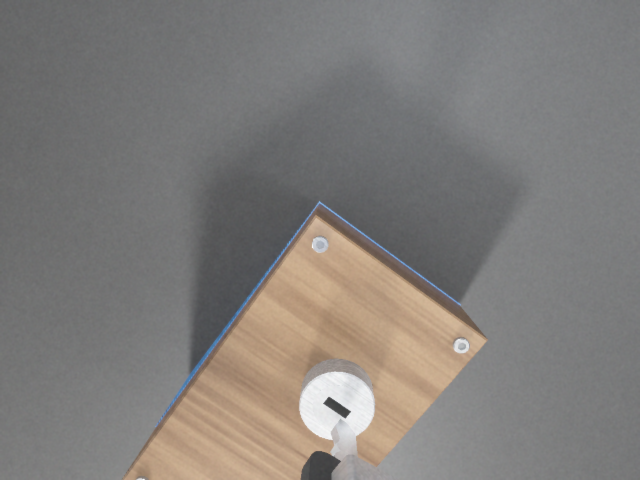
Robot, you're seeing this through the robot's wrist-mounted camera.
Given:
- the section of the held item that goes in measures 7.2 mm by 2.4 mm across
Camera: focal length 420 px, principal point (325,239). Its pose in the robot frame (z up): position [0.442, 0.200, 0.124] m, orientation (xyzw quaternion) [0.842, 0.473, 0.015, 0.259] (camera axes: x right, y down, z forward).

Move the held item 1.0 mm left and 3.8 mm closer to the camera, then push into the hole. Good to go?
Not yet. Swing the held item's rear end 7 degrees farther from the camera, pivoting on its leading end. Roll it 3 degrees clockwise, as seen from its rear end. Then make that move, and push it straight in.

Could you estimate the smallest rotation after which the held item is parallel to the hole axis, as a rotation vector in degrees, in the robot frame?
[4, 5, -1]

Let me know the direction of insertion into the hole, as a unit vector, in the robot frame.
[0.12, -0.31, -0.94]

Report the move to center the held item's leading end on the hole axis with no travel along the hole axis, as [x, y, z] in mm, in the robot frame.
[-3.7, 1.0, -0.8]

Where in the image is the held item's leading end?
(341,424)

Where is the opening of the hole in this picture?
(337,407)

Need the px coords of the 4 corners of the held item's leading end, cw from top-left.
(340,418), (347,423), (342,430), (335,425)

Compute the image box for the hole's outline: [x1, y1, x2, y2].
[322, 396, 351, 418]

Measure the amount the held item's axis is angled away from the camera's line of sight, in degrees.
28

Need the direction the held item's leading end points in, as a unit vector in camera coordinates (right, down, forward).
[0.02, -0.08, 1.00]

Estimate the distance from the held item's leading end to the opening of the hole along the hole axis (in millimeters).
1.9

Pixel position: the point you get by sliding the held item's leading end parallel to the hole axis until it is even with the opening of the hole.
(341,420)

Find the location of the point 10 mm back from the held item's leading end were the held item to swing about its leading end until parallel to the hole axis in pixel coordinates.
(341,450)
